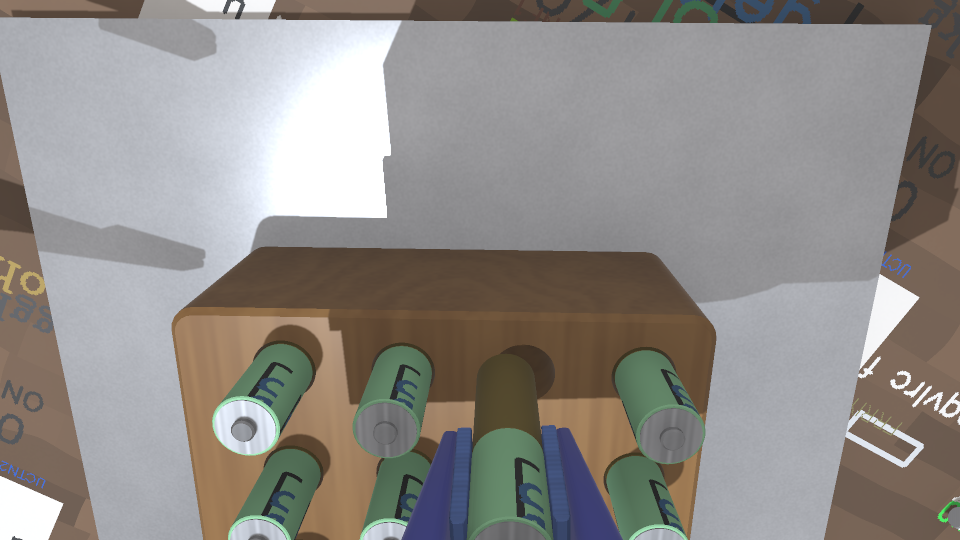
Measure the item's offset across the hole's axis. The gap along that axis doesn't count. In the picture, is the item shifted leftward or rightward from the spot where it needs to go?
It's shifted leftward.
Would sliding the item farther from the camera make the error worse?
Yes
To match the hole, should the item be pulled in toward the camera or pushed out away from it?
Pulled in
